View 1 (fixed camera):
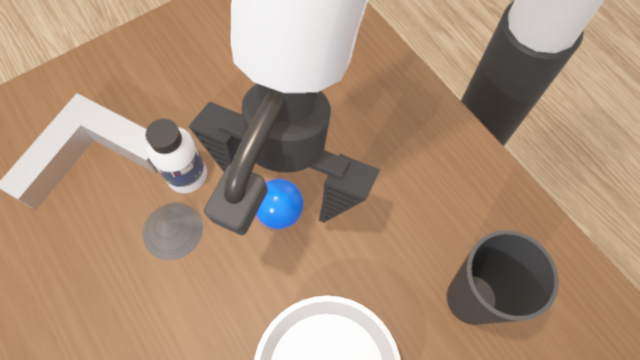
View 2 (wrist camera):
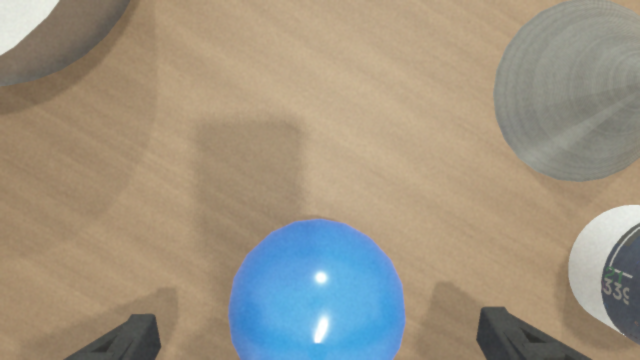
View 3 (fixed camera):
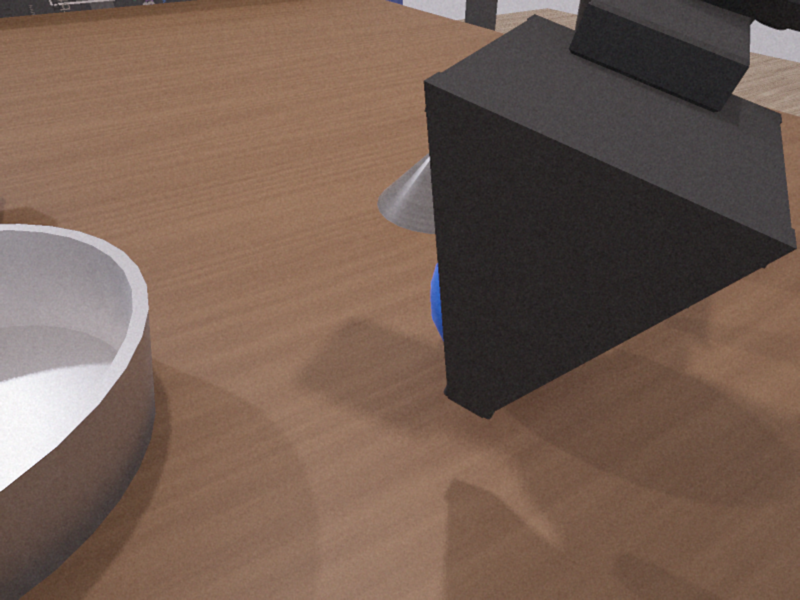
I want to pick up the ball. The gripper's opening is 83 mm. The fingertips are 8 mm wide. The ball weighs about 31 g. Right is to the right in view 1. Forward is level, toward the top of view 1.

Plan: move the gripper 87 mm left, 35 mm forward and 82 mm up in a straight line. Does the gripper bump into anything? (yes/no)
yes
